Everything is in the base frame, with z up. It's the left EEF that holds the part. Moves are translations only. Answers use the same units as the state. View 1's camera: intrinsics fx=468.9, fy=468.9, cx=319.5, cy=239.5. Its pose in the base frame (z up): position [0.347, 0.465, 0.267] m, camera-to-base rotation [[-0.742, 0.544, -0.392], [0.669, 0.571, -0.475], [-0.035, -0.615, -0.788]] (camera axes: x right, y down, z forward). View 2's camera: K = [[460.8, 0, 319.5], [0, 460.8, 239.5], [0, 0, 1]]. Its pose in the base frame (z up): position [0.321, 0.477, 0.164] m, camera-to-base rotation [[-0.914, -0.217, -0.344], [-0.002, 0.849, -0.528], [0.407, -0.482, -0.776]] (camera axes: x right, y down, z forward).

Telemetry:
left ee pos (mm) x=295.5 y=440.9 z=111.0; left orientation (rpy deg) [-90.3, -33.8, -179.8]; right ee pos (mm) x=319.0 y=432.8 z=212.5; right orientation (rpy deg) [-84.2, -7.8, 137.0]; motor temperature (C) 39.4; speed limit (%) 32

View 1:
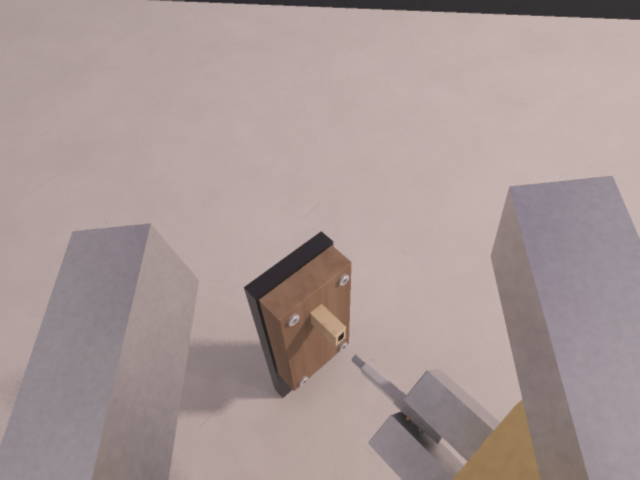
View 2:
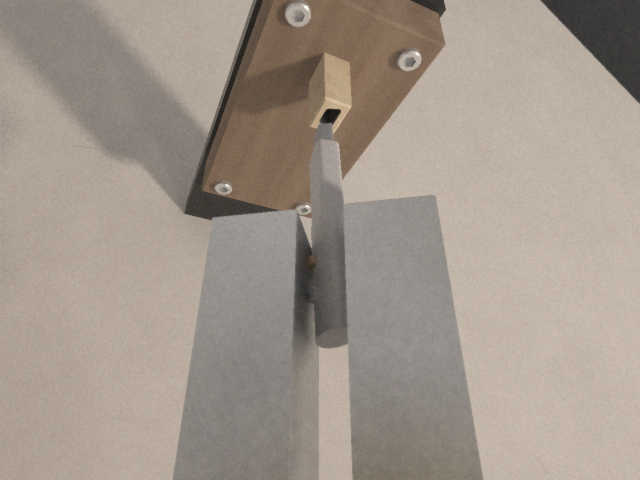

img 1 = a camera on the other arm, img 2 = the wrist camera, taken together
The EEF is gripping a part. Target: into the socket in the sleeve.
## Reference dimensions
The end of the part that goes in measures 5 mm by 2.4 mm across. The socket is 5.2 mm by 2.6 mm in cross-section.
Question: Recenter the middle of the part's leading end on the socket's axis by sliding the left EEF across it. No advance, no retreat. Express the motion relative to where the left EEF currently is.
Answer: x=-4.2 y=0.0 z=-5.9

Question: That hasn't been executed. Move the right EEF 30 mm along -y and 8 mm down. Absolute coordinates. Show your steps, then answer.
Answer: Now at x=319.0 y=432.8 z=212.5
Move by x=0.0 y=-30.0 z=-8.0
x: 319.0 + 0.0 = 319.0
y: 432.8 - 30.0 = 402.8
z: 212.5 - 8.0 = 204.5
So: x=319.0 y=402.8 z=204.5
